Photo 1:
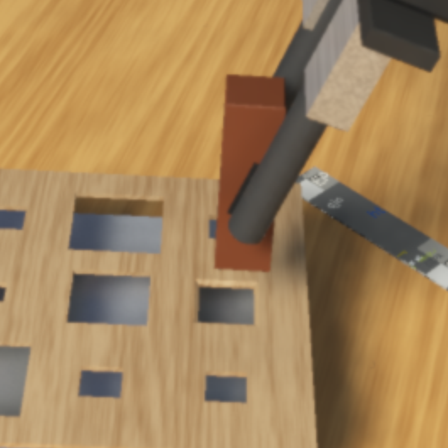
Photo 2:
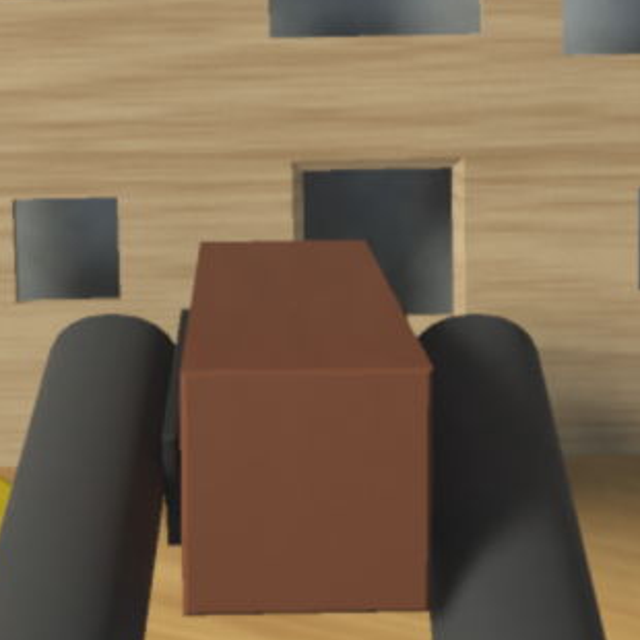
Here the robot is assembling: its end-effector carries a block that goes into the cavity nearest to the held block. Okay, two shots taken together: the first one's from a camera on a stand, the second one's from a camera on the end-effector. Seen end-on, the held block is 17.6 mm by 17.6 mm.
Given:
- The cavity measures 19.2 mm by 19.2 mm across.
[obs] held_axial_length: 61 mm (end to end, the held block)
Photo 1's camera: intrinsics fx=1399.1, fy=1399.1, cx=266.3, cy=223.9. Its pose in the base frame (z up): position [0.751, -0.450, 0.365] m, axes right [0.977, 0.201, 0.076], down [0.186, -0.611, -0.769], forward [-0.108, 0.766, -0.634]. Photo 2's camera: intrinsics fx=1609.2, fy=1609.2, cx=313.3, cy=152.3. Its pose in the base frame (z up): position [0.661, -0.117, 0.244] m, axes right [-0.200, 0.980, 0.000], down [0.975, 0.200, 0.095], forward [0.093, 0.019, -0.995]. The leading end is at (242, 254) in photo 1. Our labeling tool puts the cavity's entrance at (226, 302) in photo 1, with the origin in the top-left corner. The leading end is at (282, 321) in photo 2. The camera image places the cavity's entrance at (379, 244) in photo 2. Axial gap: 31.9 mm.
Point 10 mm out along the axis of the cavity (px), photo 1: (228, 280)
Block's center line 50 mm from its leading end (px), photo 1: (252, 122)
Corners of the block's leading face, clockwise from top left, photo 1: (215, 235), (269, 239), (269, 272), (214, 269)
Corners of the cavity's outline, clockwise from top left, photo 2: (302, 171), (453, 168), (455, 317), (305, 319)
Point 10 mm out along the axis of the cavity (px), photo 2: (382, 257)
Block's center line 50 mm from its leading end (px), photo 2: (301, 449)
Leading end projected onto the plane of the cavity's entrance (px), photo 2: (287, 271)
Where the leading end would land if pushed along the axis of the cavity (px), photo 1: (236, 326)
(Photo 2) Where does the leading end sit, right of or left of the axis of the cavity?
Left
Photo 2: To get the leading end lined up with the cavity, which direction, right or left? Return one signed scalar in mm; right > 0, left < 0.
12
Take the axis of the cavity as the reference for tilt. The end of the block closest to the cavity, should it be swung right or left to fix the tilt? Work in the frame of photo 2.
It should be swung right.
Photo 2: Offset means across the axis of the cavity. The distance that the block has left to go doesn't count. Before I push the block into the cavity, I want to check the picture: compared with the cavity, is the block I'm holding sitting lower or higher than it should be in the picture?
lower
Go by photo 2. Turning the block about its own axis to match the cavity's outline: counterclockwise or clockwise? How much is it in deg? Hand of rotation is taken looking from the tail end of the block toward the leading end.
Counterclockwise, 1°
